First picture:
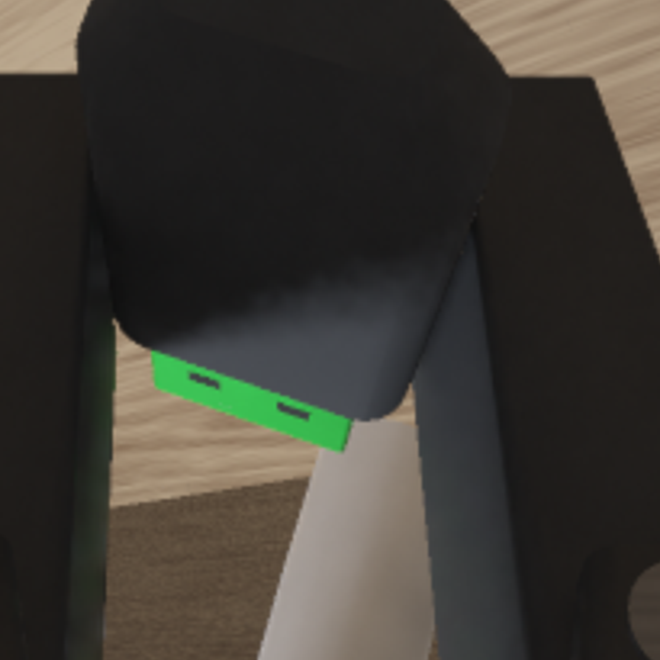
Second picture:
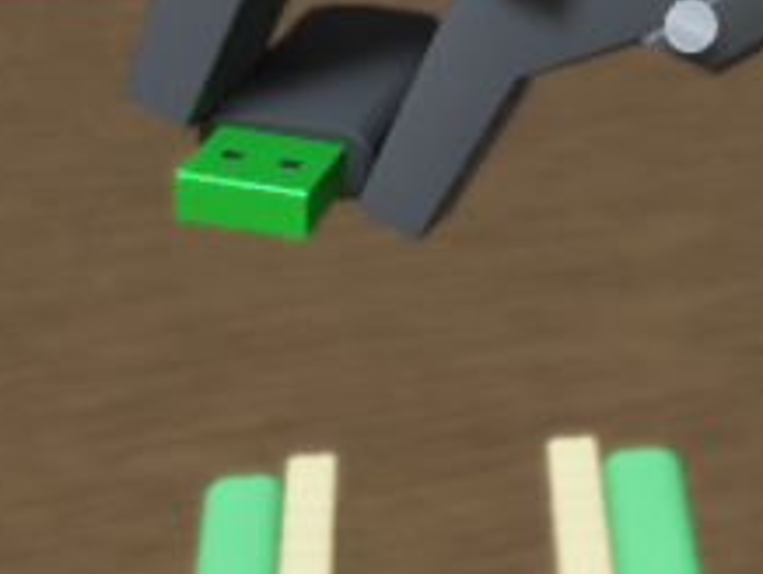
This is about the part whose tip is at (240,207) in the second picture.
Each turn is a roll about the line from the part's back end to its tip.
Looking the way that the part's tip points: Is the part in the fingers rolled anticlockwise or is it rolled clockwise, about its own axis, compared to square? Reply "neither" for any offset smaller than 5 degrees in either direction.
Clockwise

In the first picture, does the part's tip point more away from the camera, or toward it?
Away

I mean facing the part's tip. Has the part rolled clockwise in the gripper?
No

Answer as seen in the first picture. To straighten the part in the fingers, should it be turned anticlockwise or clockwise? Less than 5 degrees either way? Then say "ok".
Anticlockwise

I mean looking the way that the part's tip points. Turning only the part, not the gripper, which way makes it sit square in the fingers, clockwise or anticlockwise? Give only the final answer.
Anticlockwise
